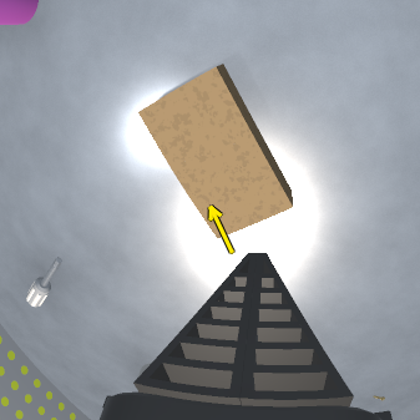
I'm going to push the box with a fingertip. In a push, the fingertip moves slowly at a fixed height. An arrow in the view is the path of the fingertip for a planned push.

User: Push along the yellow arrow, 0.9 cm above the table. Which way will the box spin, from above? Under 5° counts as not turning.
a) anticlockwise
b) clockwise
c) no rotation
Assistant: b
